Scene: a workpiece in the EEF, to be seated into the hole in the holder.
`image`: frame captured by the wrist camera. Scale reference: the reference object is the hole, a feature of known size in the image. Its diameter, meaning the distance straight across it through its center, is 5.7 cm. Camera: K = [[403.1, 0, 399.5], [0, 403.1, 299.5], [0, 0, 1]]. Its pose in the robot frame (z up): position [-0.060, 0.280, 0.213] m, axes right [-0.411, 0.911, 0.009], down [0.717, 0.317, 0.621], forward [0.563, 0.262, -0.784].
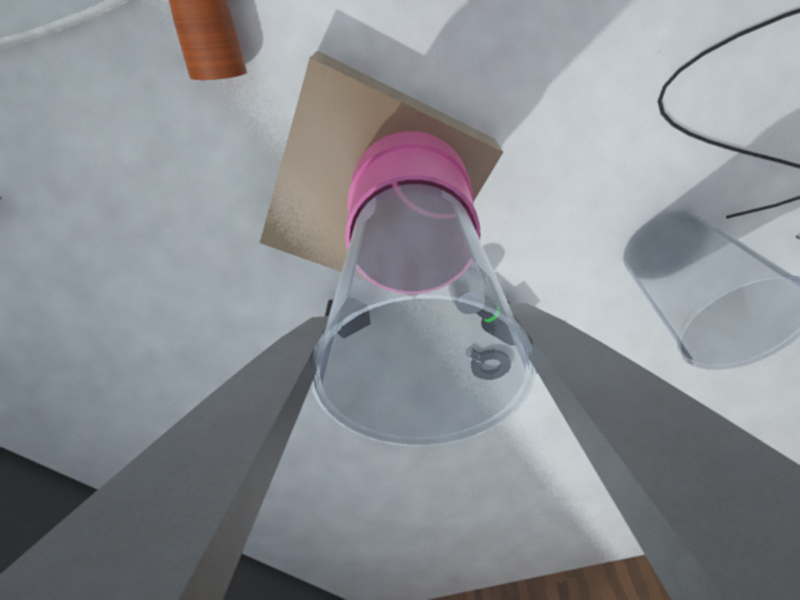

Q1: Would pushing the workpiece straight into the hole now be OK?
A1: Yes. It's lined up and straight, so push it straight in.
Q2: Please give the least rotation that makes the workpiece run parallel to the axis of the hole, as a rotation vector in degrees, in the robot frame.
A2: [0, 0, 0]
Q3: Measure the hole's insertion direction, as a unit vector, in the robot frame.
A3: [0.00, 0.00, -1.00]
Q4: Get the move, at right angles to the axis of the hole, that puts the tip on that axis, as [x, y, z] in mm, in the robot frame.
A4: [0.0, 0.0, 0.0]
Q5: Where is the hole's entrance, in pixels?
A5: [413, 240]
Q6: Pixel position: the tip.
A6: [413, 241]
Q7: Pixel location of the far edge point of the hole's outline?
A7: [416, 291]
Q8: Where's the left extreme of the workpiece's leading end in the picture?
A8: [353, 246]
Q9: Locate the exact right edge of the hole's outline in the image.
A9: [476, 236]
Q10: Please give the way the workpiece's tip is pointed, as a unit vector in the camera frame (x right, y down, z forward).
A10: [-0.01, -0.62, 0.78]
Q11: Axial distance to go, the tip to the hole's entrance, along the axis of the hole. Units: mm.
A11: 1 mm
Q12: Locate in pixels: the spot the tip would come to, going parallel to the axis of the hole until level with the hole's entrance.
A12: [413, 240]
